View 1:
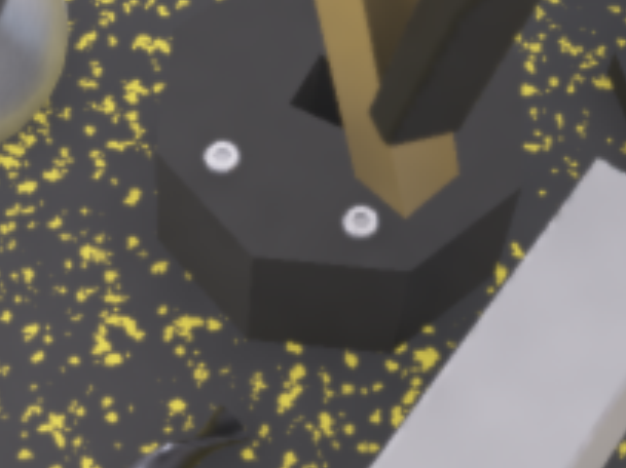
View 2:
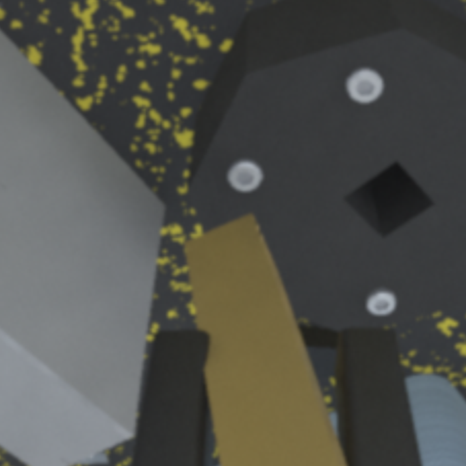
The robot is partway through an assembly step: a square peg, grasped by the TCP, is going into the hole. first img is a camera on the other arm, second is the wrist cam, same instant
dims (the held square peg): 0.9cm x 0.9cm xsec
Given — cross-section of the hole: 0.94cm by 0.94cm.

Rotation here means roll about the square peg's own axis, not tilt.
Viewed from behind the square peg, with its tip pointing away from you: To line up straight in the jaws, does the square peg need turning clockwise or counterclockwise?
clockwise

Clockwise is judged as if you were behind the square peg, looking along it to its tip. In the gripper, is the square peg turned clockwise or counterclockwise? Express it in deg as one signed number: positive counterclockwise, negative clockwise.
20

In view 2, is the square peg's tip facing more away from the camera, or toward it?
away

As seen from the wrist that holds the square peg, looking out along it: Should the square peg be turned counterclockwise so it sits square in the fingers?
no
